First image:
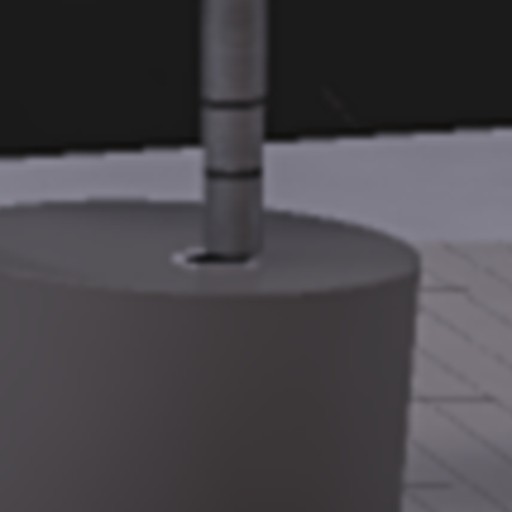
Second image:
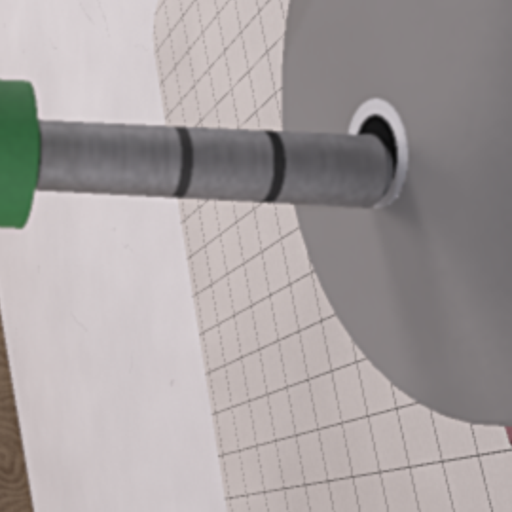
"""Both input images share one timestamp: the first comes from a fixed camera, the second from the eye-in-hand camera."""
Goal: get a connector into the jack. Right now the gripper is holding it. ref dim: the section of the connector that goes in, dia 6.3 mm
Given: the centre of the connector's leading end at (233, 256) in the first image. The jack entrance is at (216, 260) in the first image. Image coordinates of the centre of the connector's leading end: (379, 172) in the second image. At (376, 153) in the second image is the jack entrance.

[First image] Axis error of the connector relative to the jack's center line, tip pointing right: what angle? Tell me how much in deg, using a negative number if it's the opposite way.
4
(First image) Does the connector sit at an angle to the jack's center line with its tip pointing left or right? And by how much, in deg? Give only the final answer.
Right, 4°
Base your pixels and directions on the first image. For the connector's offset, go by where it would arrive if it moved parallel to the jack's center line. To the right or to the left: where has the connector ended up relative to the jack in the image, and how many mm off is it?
To the right, 1.7 mm
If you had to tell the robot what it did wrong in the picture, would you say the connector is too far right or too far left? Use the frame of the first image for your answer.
I'd say it's too far right.
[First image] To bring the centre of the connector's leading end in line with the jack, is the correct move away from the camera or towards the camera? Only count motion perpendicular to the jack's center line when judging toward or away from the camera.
Towards
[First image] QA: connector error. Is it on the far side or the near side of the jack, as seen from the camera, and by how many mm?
Far side, 1.0 mm
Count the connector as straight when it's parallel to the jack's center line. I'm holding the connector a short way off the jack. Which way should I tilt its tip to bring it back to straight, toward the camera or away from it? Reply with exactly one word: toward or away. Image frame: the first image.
toward
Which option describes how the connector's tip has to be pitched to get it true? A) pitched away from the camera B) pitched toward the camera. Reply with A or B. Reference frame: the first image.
B
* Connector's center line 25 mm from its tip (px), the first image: (233, 24)
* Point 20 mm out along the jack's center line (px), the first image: (229, 73)
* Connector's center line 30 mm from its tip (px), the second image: (23, 154)
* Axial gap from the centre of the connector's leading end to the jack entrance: 0.0003 m
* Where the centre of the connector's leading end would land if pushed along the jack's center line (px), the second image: (383, 172)
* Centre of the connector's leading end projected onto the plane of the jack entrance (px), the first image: (232, 259)
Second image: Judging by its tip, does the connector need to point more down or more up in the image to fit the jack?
up
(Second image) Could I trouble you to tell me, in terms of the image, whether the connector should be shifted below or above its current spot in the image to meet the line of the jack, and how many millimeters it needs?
Above, 1.6 mm
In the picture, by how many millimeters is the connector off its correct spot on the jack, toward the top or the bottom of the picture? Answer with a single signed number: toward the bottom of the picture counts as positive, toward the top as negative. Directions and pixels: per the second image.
+1.6 mm
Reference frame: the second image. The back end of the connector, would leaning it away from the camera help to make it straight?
No
